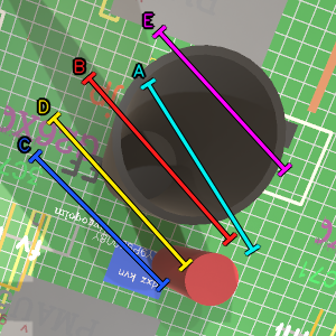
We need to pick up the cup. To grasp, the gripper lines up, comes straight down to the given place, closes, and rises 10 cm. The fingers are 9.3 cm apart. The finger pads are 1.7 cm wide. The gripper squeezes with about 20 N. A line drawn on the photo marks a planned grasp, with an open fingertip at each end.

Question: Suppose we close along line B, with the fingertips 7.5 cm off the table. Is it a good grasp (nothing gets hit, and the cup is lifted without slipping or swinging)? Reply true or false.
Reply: true
